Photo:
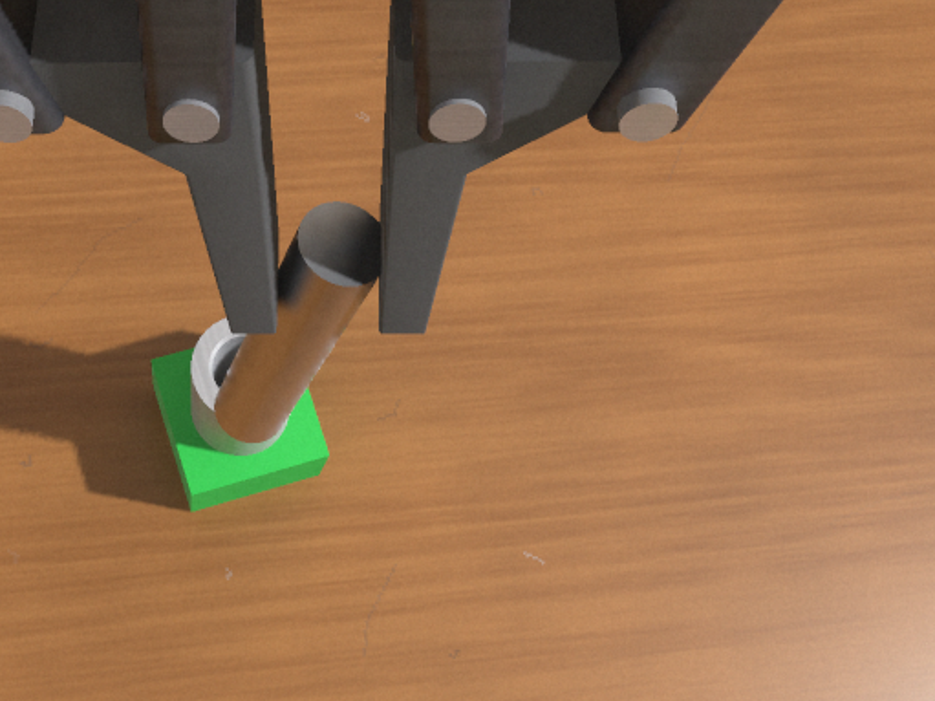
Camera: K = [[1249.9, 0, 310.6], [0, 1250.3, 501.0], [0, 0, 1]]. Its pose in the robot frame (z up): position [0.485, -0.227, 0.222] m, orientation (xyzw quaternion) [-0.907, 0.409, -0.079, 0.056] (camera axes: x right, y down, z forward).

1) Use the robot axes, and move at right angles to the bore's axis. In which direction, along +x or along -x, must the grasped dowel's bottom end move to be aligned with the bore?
+x
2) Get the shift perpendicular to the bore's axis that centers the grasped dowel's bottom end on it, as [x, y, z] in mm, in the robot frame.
[7.5, 6.3, 0.0]
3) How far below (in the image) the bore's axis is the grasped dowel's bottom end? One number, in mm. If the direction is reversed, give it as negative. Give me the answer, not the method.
9.8
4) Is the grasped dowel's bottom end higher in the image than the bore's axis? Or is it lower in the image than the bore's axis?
lower
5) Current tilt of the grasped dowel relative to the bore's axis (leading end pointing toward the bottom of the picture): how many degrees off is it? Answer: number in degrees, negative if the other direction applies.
8.7
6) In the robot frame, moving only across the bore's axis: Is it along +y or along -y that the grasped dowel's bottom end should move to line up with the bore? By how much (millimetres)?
+y, 6.3 mm
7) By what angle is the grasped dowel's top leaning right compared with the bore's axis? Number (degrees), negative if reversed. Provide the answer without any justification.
9.5
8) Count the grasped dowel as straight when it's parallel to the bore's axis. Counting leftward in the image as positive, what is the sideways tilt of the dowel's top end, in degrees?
-9.5°
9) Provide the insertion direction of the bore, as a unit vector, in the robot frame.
[0.00, 0.00, -1.00]
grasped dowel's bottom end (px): [249, 409]
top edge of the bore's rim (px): [247, 334]
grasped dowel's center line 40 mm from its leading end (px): [329, 268]
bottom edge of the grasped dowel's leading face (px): [250, 443]
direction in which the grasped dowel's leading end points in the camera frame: [-0.26, 0.31, 0.92]
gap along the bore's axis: 14.1 mm
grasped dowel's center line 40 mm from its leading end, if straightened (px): [268, 318]
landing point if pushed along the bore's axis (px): [245, 432]
